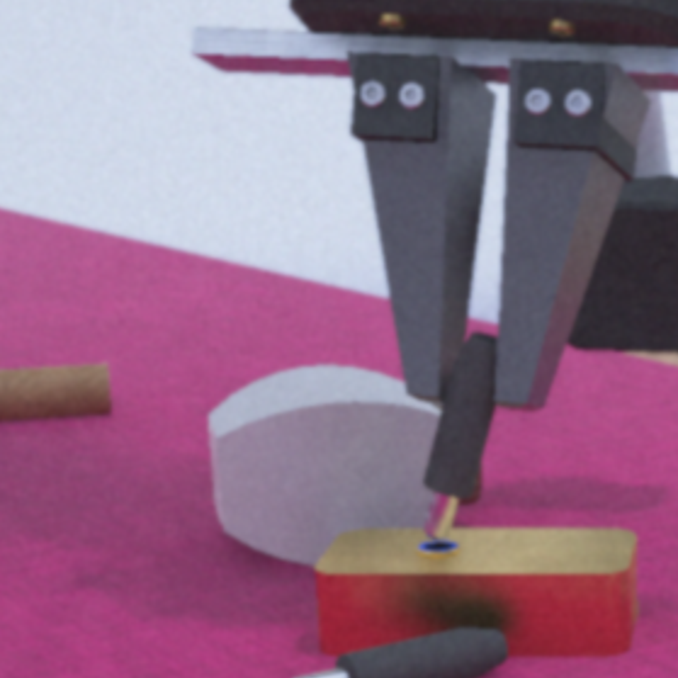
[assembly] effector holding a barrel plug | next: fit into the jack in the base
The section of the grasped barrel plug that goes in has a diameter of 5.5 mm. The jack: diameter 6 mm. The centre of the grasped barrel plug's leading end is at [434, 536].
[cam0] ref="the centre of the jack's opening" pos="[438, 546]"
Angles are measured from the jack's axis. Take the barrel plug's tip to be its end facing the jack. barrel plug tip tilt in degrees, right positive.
-16
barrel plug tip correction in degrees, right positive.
16
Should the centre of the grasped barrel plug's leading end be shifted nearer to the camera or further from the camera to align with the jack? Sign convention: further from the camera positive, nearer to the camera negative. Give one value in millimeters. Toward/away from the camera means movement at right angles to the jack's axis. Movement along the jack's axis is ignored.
1.1
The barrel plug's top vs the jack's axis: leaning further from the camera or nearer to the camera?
nearer
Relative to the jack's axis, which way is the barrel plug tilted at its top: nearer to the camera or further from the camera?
nearer
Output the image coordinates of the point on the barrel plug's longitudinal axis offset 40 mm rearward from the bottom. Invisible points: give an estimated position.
[482, 355]
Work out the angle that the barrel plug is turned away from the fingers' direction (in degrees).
23°
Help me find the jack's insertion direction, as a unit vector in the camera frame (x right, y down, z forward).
[0.00, 0.97, 0.26]
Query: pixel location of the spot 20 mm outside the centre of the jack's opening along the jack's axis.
[434, 452]
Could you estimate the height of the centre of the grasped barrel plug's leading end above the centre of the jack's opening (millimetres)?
2.6 mm
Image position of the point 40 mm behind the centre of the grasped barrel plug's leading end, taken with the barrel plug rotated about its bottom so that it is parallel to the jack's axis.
[426, 345]
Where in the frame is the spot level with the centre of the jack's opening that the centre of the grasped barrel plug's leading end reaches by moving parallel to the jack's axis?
[435, 548]
